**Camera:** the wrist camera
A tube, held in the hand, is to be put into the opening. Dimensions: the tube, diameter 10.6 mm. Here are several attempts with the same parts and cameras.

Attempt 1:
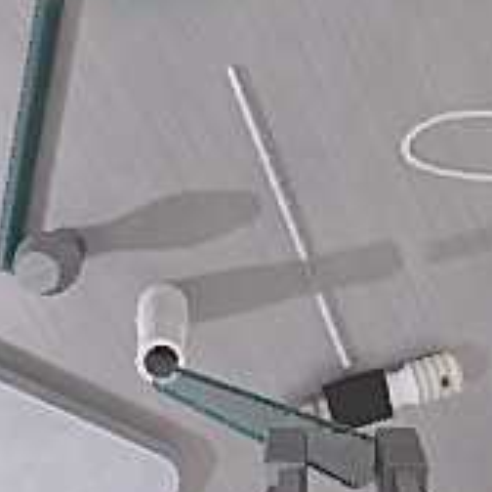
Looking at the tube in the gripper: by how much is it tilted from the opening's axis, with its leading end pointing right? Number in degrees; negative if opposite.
-17
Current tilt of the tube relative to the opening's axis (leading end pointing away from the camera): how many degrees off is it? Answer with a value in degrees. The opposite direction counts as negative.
10

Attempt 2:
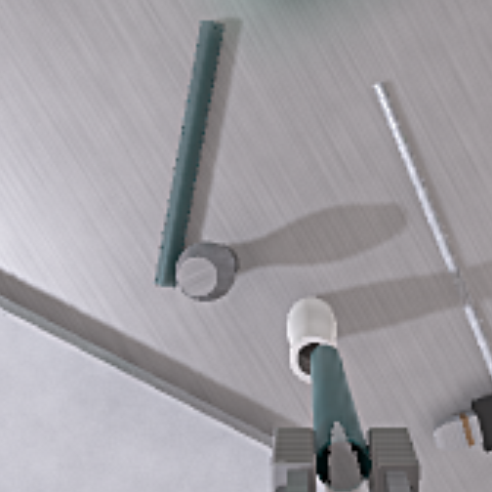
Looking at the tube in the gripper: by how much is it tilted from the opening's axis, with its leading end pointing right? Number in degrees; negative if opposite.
0
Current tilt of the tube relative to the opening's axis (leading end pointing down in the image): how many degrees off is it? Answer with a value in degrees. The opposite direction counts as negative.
2

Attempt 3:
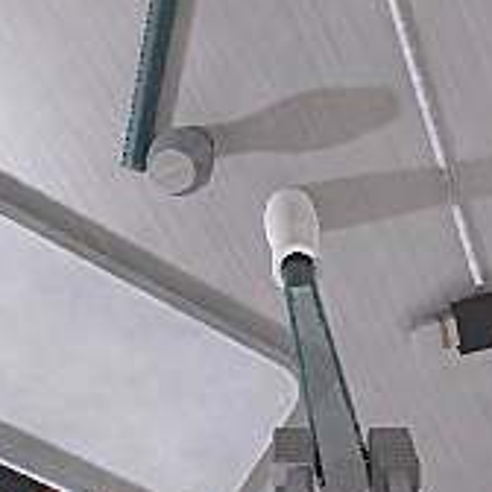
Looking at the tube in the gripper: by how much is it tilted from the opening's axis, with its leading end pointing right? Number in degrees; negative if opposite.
-2
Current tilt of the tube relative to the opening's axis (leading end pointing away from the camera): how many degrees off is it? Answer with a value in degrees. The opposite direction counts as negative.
-2

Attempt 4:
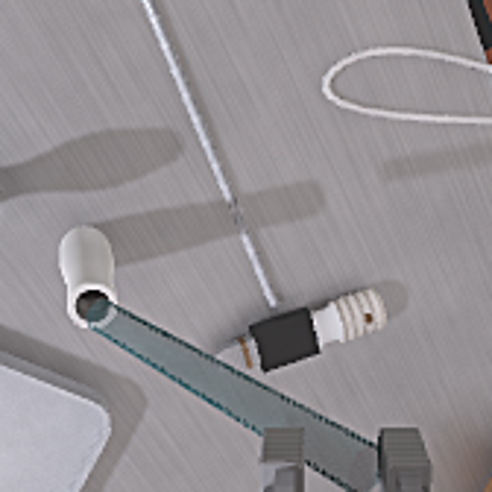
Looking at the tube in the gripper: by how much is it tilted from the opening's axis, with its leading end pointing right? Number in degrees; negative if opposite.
-21
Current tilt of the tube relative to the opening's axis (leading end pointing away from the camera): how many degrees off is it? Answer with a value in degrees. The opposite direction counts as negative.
-1
